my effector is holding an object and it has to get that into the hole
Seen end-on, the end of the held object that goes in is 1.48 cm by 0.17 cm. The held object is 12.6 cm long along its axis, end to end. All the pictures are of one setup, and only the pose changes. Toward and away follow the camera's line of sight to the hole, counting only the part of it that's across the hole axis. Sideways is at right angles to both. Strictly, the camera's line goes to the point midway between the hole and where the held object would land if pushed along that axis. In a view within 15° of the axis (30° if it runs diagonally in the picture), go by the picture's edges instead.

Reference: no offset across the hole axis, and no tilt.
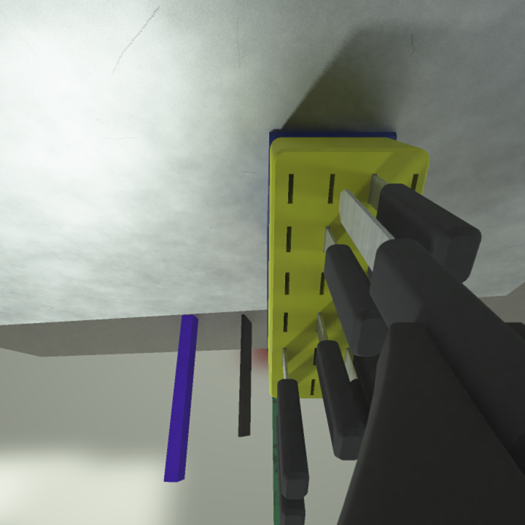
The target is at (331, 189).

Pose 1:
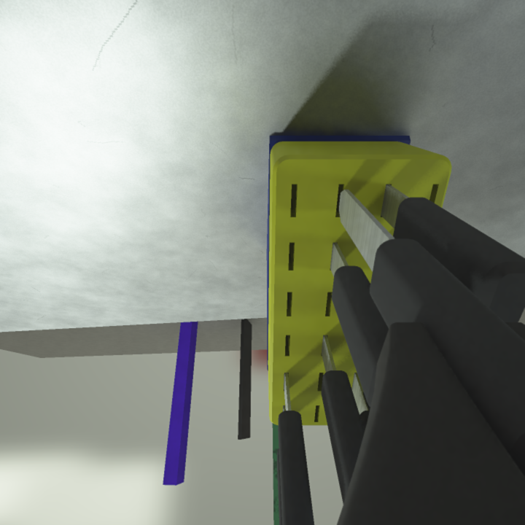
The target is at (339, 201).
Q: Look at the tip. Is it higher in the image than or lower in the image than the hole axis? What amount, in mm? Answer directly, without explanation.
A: 0.0 mm

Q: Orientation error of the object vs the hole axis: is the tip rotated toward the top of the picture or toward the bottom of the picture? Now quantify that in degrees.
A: 0°

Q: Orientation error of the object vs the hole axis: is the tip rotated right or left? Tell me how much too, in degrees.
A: 0°

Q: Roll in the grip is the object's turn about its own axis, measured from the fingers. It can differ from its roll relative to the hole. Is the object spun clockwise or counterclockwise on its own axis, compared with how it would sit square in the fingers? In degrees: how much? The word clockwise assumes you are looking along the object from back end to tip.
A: 0°
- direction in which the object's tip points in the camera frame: [0.00, -0.45, 0.90]
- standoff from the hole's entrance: 0.2 mm

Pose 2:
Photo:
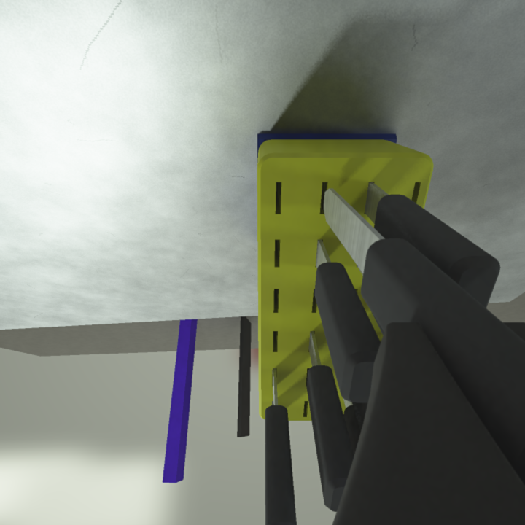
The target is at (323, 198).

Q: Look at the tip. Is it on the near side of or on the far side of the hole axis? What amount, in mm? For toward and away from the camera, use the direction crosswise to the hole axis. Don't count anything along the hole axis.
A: 0.0 mm

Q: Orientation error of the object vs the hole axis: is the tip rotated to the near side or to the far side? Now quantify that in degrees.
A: 2° to the near side

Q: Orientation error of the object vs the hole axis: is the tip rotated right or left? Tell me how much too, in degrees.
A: 3° left

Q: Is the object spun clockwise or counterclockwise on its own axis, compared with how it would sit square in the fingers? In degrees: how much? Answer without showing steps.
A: 0°
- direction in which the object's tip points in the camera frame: [-0.07, -0.45, 0.89]
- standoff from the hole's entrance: 3.1 mm

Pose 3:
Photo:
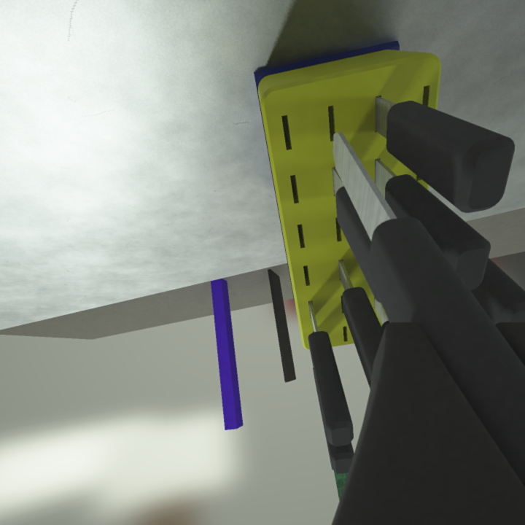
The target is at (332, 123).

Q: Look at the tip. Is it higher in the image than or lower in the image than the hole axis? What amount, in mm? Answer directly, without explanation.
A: 3.0 mm lower

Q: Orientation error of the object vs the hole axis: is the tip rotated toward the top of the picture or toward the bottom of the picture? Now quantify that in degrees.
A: 8° up

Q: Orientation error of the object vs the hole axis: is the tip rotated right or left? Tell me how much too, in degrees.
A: 1° left

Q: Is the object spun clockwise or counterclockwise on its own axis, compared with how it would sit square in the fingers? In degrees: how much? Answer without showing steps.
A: 5° counterclockwise
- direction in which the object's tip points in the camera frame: [-0.06, -0.67, 0.74]
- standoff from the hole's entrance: 21.9 mm

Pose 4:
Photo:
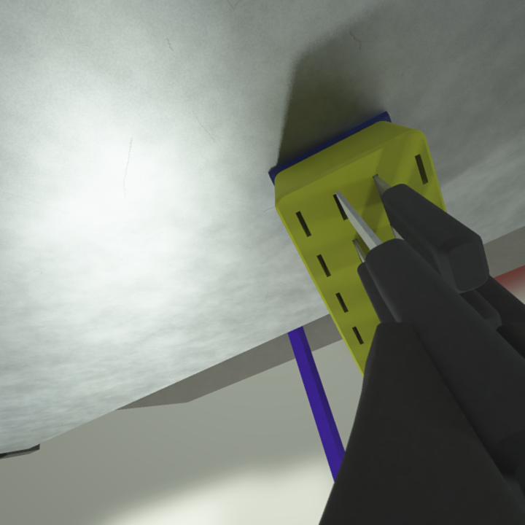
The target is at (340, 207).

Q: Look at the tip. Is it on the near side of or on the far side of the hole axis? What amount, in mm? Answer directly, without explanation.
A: 10.1 mm to the near side

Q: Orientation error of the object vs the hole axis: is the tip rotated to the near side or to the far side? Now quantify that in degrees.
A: 0°

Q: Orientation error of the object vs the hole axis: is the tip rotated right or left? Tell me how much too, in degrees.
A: 2° left

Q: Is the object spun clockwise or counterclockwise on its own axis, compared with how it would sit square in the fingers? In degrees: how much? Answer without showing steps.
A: 31° counterclockwise
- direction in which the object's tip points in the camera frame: [0.00, -0.45, 0.90]
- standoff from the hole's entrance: 19.3 mm

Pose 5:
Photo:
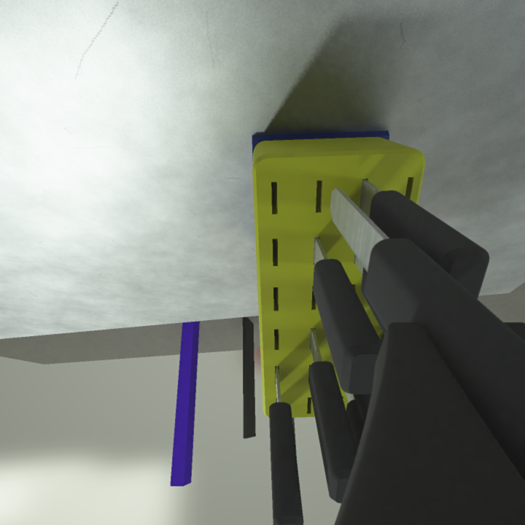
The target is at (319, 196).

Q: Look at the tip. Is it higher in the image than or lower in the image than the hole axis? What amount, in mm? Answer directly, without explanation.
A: 0.3 mm higher

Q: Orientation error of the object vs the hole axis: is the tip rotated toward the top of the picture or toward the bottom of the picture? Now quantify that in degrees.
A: 0°

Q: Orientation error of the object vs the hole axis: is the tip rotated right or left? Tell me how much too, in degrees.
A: 1° left

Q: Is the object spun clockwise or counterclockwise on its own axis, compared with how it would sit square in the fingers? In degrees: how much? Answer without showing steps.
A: 0°
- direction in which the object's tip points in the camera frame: [-0.04, -0.45, 0.89]
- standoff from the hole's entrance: 5.9 mm

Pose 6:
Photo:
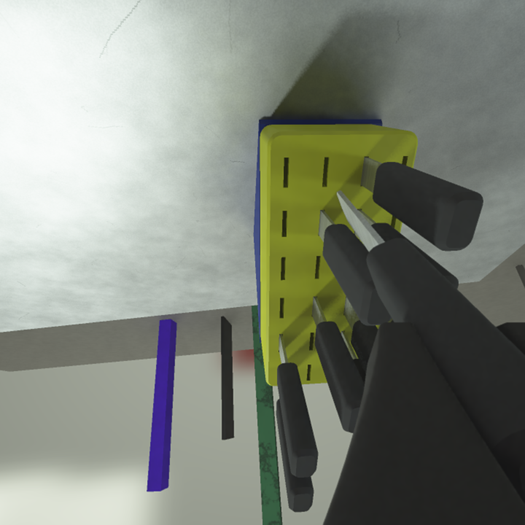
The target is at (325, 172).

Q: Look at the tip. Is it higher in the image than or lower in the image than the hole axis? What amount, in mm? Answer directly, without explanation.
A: 7.4 mm lower

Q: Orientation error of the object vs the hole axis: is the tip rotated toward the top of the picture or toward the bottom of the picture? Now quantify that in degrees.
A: 0°

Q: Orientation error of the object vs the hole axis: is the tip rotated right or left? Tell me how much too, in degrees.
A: 5° right

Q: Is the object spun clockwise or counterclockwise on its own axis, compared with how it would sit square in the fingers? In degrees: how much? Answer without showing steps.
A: 25° counterclockwise
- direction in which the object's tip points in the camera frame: [0.00, -0.45, 0.90]
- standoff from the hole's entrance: 30.0 mm

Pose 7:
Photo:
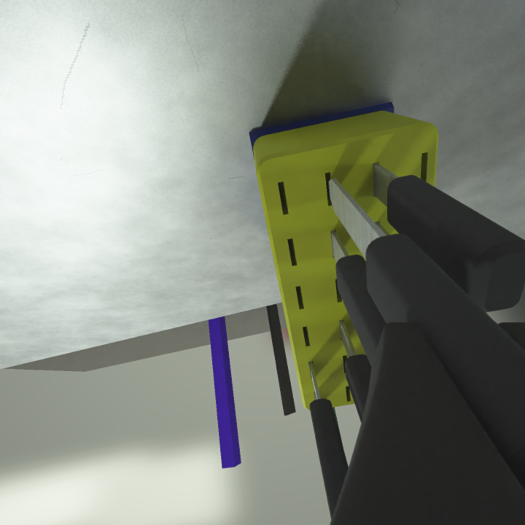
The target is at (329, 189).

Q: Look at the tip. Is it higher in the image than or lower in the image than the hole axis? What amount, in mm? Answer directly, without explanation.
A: 0.0 mm

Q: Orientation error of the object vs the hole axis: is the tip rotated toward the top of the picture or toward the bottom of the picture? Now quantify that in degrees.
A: 0°

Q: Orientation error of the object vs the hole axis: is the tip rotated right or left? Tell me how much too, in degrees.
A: 0°

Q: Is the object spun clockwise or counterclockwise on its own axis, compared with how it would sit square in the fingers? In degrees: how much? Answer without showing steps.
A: 11° counterclockwise
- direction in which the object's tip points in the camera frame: [-0.05, -0.50, 0.87]
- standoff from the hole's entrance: 0.2 mm
